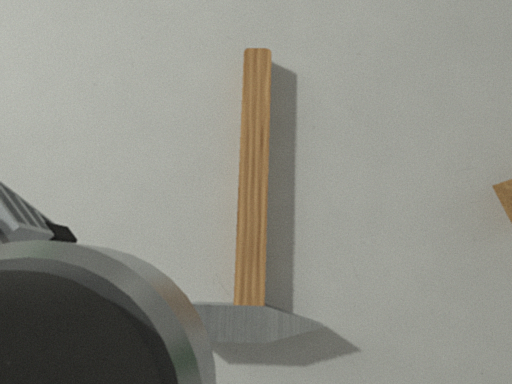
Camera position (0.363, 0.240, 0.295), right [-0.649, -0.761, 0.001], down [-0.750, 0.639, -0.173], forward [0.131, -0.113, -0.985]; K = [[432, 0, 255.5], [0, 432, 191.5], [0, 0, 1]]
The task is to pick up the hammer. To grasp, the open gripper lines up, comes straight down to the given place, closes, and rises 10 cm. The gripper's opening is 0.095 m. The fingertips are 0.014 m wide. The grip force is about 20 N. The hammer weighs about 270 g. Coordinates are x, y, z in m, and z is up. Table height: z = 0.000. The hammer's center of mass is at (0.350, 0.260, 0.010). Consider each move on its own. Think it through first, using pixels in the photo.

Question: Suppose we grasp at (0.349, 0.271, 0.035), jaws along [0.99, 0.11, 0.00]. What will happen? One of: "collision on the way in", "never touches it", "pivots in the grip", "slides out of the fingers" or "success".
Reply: Open fingertips: (173, 265) and (291, 380)
Their height above the table: 0.035 m
Way in: clear.
Between the pads: nothing. They close 0.013 m short of it.
Answer: never touches it

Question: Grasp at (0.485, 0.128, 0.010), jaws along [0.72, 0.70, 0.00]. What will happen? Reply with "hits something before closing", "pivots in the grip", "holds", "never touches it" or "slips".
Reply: Open fingertips: (198, 26) and (330, 38)
Their height above the table: 0.010 m
Way in: clear.
Between the pads: nothing. They close 0.008 m to the side of it.
Answer: never touches it

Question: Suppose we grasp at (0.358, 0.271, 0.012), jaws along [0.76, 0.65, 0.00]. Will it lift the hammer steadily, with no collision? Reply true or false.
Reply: Open fingertips: (151, 293) and (298, 318)
Their height above the table: 0.012 m
Way in: a finger hits the hammer at (301, 318).
Answer: false

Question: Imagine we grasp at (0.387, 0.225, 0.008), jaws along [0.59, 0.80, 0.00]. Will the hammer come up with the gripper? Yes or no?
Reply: Open fingertips: (178, 228) and (321, 218)
Their height above the table: 0.008 m
Way in: clear.
The fingers overlap it by 0.008 m from their tips.
Width at the pads: 0.020 m
Once gripped, the pads press on it head-on.
Weight: about 270 g
Center of mass: (245, 302), 0.051 m horizontally from the middle of where it's gripped
The pads can hold that.
Answer: Yes
